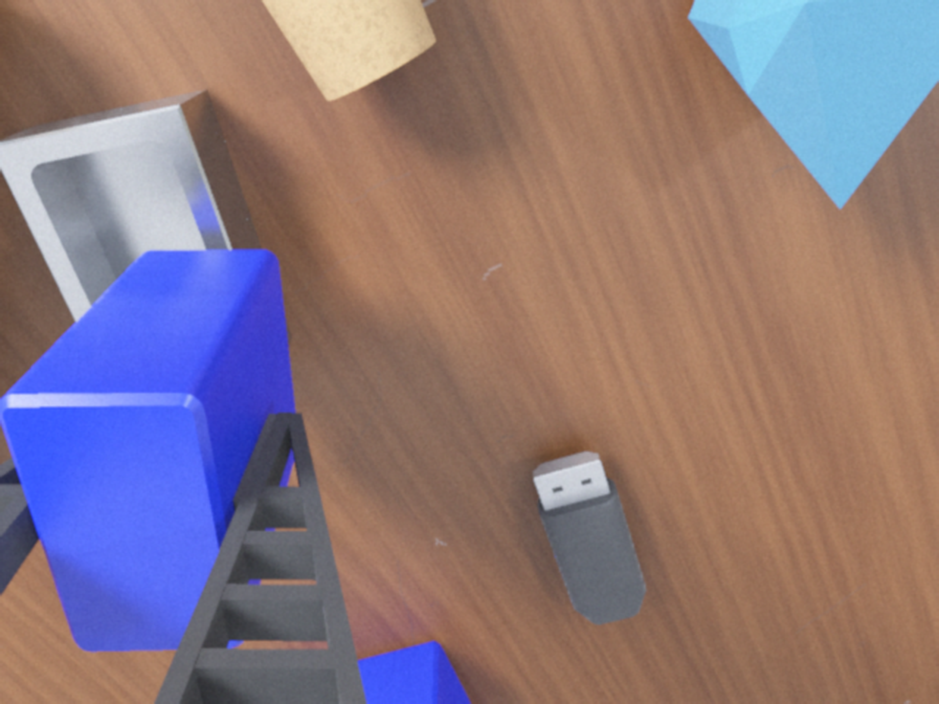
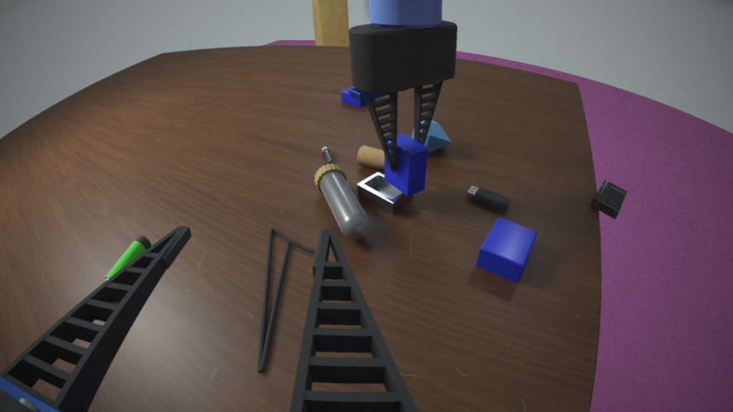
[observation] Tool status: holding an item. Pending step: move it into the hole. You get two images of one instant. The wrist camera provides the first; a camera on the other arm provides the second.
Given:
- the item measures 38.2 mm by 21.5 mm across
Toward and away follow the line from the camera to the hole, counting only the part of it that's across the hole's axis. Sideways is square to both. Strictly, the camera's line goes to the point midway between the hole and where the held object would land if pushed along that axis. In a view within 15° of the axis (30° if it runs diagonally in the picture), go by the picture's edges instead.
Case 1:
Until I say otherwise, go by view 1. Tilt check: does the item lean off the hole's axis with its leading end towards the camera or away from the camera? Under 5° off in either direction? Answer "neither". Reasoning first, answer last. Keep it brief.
If it were straight, the item would be seen about 32° from end-on
It's seen about 32° from end-on
Its rear end leans 32 - 32 = 0°
=> neither
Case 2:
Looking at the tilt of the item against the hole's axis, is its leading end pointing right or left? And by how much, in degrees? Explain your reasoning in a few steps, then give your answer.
Leading end at (225,355)
30 mm back along its center line: (171,461)
If it were straight, that would be at (166,461)
The difference has a component of 3.3 px right
At about 7.72 px/mm, that's 3.3 / 7.72 = 0.4 mm
Its rear end leans asin(0.4 / 30) = 1° that way, so its leading end points left
=> Left, 1°
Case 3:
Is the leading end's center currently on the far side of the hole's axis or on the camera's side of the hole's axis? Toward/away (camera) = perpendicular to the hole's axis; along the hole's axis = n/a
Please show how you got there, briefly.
View 1: leading end at (225,355), hole at (143,269)
View 2: leading end at (403,184), hole at (385,186)
Let g be the gap along the axis, d the offset away from view 1's camera, and s the offset to the right in view 1
s ≈ 18.5 mm
In view 1 it looks 2.2 mm out along the axis: 0.51 g + 0.85 d - 0.12 s = 2.2
In view 2 it looks 1.7 mm out along the axis: 0.82 g - 0.57 d - 0.03 s = 1.7
Solving: g = 4.5 mm, d = 2.5 mm
=> Far side
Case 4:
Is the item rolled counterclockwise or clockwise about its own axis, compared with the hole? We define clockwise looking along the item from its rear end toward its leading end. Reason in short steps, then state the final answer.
Across its leading end, its midline runs from (166,356) to (284,355)
Matched to the hole, that would run from (170,366) to (282,344)
So it's rolled about 12° clockwise
=> Clockwise
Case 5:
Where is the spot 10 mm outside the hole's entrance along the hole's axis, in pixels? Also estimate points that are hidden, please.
(120,294)
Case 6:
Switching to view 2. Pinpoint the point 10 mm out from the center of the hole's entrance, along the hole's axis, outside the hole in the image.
(384,177)
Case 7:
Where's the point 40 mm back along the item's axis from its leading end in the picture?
(405,147)
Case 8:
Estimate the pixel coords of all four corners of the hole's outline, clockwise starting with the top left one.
(362,183), (378,174), (407,189), (392,199)
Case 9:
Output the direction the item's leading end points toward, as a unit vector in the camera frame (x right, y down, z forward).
[0.02, 0.79, 0.61]
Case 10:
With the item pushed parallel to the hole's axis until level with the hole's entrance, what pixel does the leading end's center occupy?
(403,188)
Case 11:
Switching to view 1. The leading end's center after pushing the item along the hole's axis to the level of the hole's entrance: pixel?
(232,343)
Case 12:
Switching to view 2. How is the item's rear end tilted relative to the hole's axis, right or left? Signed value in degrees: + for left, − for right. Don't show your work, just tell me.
-1
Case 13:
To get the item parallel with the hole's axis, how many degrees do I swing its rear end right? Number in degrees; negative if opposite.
-1
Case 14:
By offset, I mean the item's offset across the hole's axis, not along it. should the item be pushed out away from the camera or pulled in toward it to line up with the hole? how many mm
pushed out away from the camera, 2.8 mm
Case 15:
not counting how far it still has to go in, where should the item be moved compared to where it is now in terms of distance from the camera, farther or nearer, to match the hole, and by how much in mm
farther, 2.8 mm
